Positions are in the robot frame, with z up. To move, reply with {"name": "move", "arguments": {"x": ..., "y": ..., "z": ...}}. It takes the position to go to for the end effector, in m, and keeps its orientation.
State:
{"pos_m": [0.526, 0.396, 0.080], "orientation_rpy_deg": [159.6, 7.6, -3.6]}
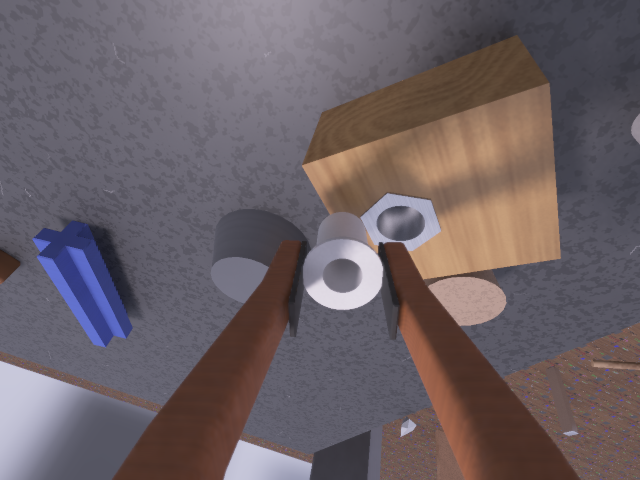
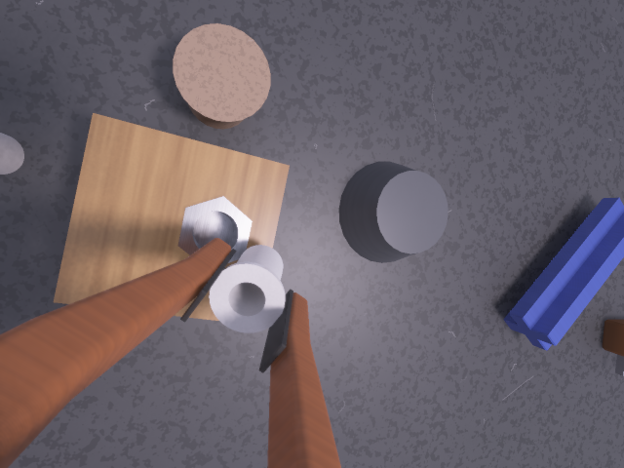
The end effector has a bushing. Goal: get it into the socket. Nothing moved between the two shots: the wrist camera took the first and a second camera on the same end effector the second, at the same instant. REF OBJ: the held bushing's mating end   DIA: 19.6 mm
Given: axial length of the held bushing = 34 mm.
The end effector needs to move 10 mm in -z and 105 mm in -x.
{"name": "move", "arguments": {"x": 0.421, "y": 0.396, "z": 0.070}}
